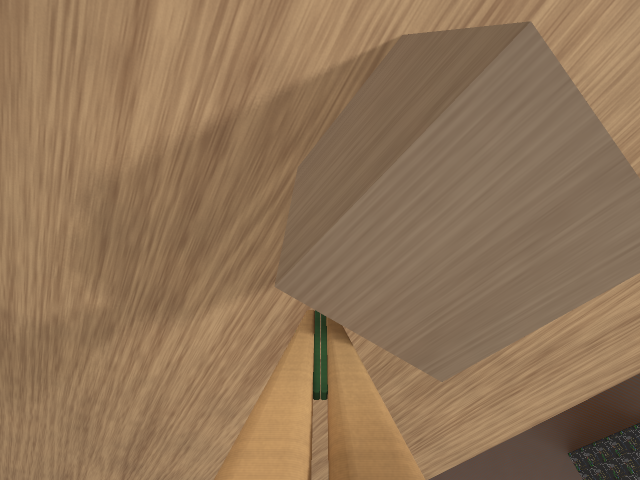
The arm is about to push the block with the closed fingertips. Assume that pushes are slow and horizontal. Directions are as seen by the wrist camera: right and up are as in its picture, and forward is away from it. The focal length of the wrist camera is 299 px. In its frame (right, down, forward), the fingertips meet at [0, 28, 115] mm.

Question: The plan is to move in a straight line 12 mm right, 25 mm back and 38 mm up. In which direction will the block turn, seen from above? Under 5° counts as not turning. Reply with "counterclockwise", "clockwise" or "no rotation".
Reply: clockwise
